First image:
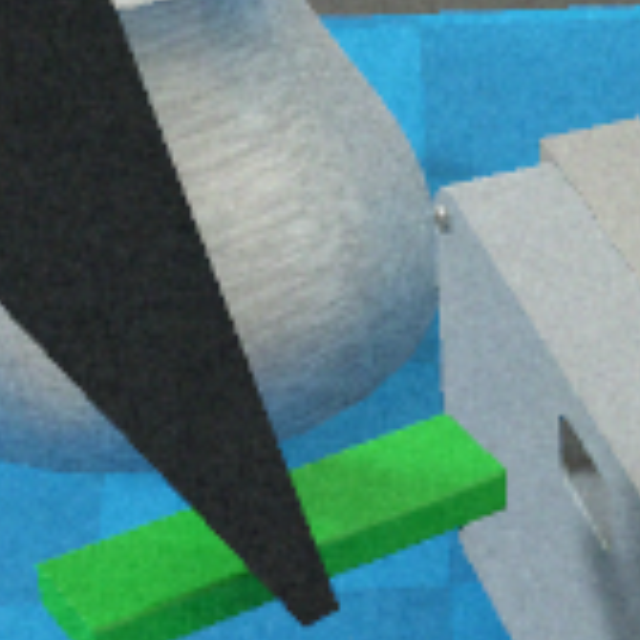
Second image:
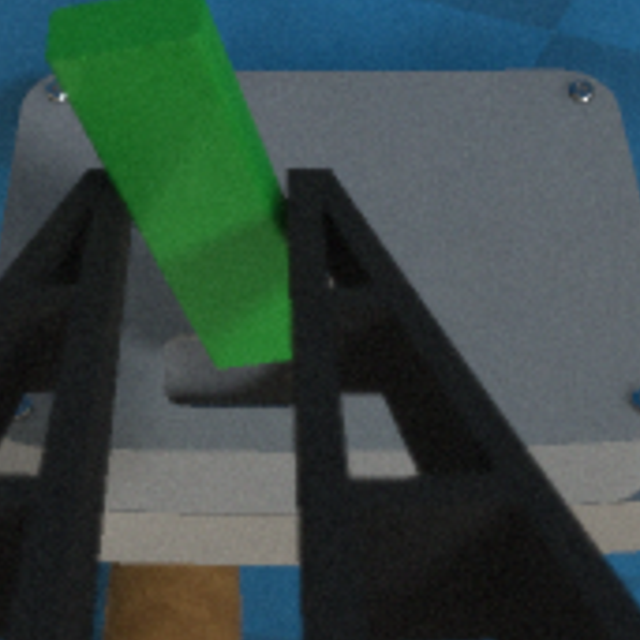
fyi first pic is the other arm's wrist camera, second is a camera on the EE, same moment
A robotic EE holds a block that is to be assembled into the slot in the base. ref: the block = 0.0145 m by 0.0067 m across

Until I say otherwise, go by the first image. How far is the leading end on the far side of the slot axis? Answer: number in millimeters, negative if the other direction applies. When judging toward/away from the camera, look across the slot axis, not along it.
1
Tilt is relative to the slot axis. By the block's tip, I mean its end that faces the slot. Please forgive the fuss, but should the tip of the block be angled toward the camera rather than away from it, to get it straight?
Yes
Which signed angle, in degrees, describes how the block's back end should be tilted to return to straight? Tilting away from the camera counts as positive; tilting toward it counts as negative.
+14°
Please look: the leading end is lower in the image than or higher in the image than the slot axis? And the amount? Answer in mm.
Higher, 6 mm
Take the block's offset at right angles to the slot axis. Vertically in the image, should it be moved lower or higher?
Lower
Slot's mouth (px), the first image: x=585, y=483
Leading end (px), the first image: x=474, y=461
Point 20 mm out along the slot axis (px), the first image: x=439, y=520
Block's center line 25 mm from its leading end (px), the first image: x=306, y=525
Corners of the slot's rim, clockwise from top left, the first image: x=559, y=410, x=612, y=496, x=610, y=556, x=559, y=470
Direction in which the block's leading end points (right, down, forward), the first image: [0.81, -0.39, 0.44]
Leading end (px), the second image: x=272, y=337
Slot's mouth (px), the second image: x=234, y=370
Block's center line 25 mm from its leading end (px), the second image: x=217, y=223
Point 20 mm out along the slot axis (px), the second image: x=233, y=277
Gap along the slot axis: 13 mm
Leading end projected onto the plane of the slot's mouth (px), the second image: x=271, y=398
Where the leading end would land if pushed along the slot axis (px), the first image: x=572, y=436
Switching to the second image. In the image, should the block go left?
Yes
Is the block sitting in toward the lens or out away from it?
in
